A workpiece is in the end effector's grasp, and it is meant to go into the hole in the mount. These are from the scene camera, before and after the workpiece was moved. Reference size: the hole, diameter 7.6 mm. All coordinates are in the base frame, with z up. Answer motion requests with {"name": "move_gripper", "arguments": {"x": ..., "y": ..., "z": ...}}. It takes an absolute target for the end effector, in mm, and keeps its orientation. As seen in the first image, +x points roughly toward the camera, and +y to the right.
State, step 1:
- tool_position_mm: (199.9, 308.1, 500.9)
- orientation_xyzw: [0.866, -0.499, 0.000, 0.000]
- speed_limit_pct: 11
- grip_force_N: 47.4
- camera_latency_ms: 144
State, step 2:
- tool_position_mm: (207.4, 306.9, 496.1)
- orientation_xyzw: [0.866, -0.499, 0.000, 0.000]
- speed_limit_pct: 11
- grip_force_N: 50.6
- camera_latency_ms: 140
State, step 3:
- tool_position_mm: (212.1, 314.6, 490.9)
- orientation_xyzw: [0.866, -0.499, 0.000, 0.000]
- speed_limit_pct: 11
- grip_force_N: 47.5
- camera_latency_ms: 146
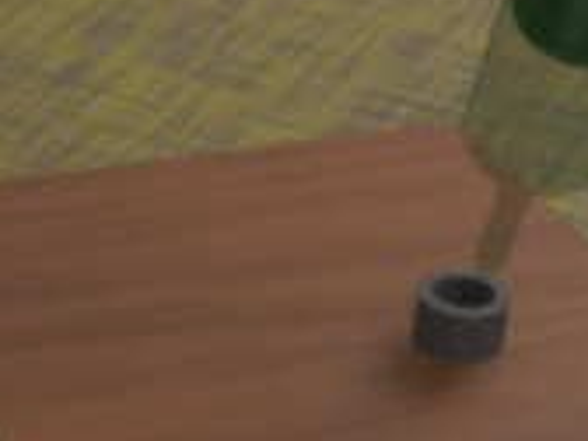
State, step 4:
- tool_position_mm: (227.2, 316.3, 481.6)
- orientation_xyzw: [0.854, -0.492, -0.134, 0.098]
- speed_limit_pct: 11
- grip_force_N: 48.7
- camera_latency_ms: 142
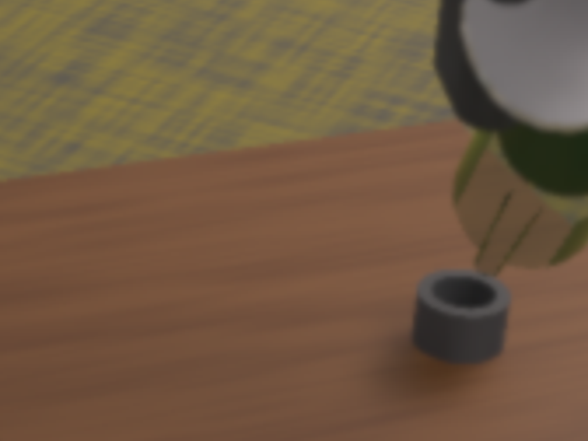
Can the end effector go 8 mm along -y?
{"name": "move_gripper", "arguments": {"x": 227.2, "y": 308.3, "z": 481.6}}
